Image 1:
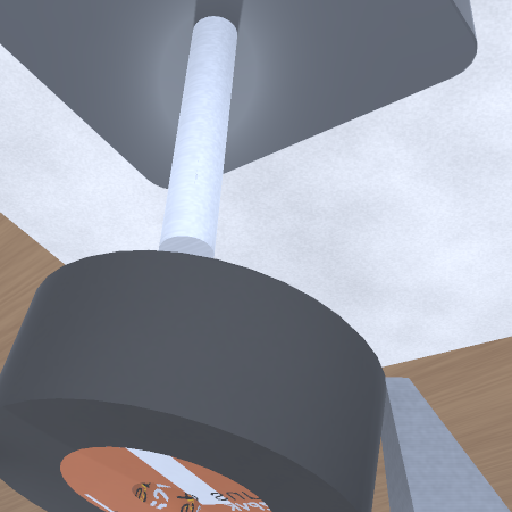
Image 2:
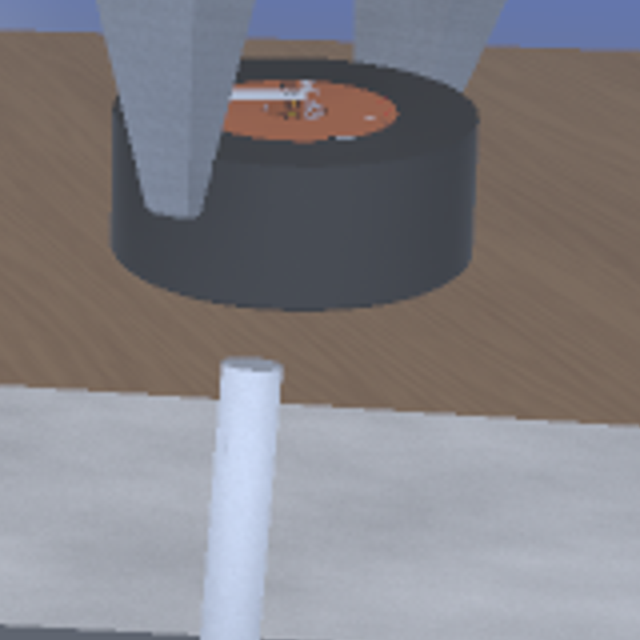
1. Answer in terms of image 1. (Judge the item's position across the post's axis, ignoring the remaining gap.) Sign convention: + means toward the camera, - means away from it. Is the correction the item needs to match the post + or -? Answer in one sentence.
The correction is +.
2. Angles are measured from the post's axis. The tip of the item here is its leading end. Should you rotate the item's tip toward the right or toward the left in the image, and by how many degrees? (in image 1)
Toward the left, 8°
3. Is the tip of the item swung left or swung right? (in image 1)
It's swung right.
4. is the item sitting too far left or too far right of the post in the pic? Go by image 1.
too far right
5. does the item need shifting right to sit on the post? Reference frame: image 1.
no
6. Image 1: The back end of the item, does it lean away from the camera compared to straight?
Yes
